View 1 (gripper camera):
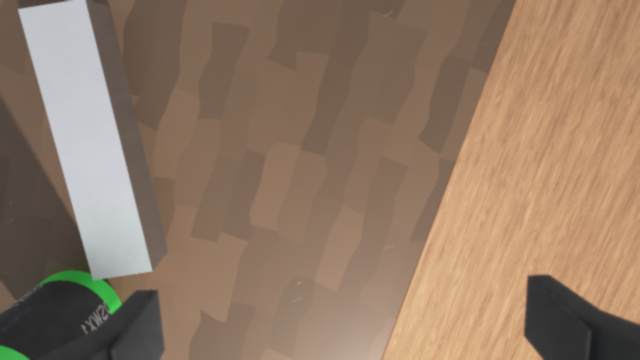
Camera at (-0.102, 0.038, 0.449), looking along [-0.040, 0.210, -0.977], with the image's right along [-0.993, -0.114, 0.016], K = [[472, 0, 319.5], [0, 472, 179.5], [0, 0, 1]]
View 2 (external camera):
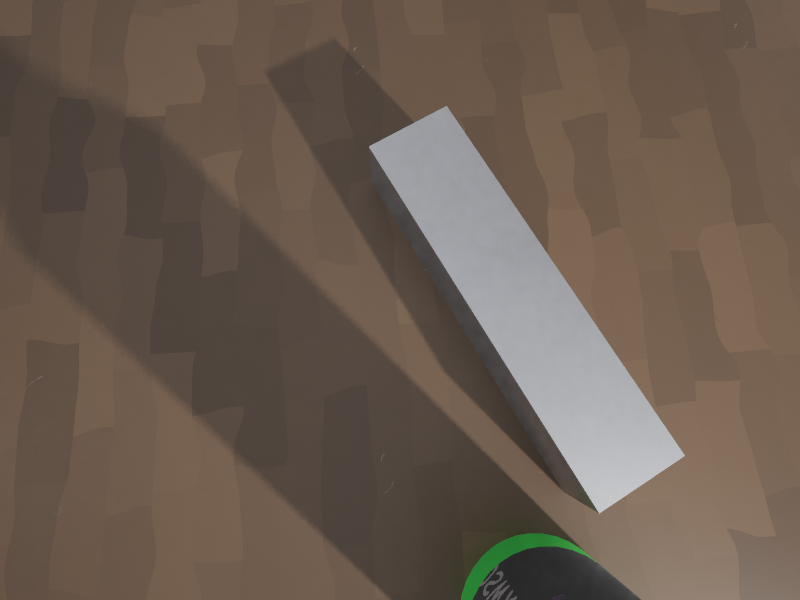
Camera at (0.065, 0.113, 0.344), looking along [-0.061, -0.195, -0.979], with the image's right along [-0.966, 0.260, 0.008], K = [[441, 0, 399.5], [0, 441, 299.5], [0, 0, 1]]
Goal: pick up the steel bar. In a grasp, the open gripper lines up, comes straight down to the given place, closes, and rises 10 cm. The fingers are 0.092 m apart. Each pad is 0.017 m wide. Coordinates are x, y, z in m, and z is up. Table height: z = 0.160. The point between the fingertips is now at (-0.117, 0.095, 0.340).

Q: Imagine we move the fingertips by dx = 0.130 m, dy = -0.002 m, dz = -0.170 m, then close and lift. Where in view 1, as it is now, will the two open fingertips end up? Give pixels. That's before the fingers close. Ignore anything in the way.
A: (29, 151) and (185, 146)

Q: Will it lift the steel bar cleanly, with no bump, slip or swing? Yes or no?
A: Yes

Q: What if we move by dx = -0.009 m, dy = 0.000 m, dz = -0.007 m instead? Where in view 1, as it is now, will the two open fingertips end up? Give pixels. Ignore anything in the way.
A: (203, 309) and (546, 296)

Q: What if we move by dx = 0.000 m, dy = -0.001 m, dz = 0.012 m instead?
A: (145, 342) and (548, 326)
